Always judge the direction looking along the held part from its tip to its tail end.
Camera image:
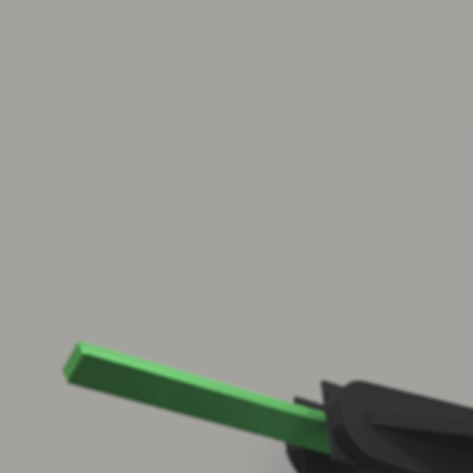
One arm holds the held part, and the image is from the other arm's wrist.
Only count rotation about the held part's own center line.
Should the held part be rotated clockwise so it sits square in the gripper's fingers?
Yes

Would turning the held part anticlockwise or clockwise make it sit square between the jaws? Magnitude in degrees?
30° clockwise
